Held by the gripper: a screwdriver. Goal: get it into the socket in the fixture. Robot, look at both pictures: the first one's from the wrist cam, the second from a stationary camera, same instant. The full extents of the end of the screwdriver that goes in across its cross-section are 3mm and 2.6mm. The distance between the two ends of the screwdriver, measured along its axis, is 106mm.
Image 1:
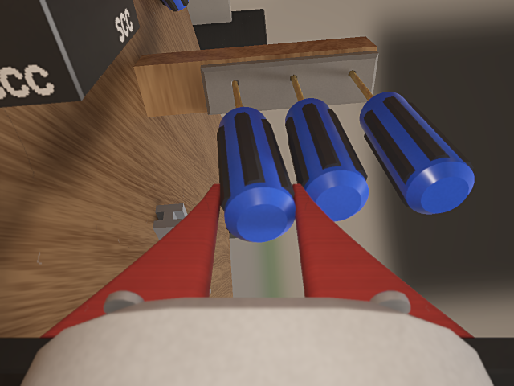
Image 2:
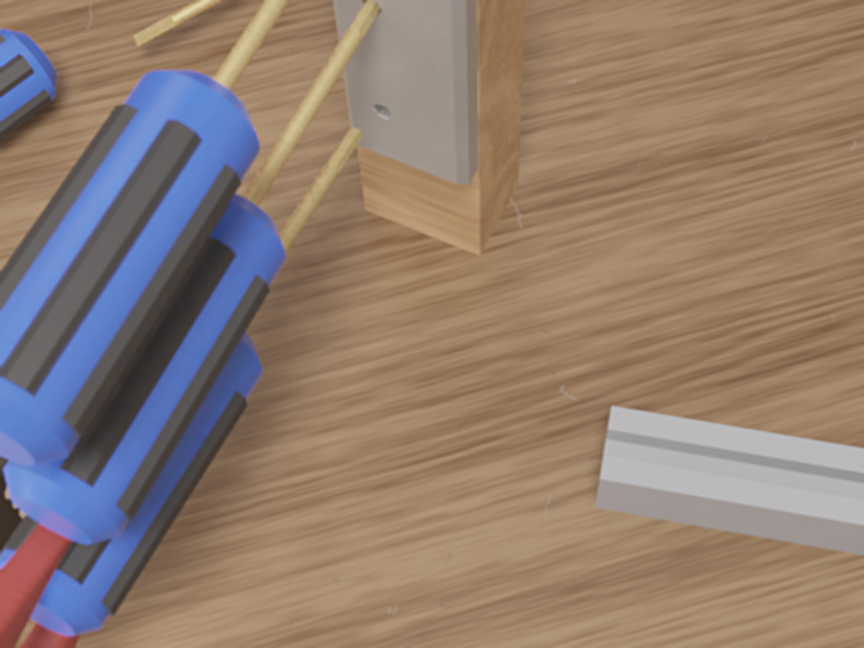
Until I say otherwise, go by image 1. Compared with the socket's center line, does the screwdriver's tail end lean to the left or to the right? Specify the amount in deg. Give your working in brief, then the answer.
Leading end at (234, 83)
50 mm back along its center line: (243, 127)
If it were straight, that would be at (233, 129)
The difference has a component of 10.0 px to the right
At about 2.58 px/mm, that's 10.0 / 2.58 = 3.9 mm
Its tail end leans asin(3.9 / 50) = 4° that way, so its leading end points to the left
Answer: 4 degrees right

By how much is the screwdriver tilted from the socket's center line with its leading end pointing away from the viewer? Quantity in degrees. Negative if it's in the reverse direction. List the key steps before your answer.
Leading end at (234, 83)
50 mm back along its center line: (243, 127)
If it were straight, that would be at (233, 129)
The difference has a component of 2.2 px toward the viewer
At about 2.34 px/mm, that's 2.2 / 2.34 = 0.9 mm
Its tail end leans asin(0.9 / 50) = 1° that way, so its leading end points away from the viewer
Answer: 1

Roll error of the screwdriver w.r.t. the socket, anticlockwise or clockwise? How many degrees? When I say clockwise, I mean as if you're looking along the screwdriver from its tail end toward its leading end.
Hard to tell from this view: probably between 18 degrees clockwise and 19 degrees anticlockwise. I'd look again from closer, or from another side.

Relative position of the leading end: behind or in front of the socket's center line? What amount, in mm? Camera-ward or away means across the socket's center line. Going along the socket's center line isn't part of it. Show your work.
Image 1: leading end at (234, 83), socket at (235, 83)
Image 2: leading end at (356, 131), socket at (382, 111)
Let g be the gap along the axis, d the offset away from image 1's camera, and s the offset to the right in image 1
s ≈ -0.4 mm
In image 1 it looks -0.1 mm out along the axis: 0.34 g + 0.94 d = -0.1
In image 2 it looks 5.8 mm out along the axis: 0.87 g - 0.11 d - 0.49 s = 5.8
Solving: g = 6.1 mm, d = -2.3 mm
Answer: 2.3 mm in front
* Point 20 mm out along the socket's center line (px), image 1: (234, 98)
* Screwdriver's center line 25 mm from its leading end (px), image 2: (291, 229)
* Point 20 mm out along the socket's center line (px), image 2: (333, 193)
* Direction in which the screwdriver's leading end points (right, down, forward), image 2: [0.44, -0.76, 0.47]
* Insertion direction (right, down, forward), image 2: [0.43, -0.81, 0.40]
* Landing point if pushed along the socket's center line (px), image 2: (371, 107)
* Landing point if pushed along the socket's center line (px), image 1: (234, 78)
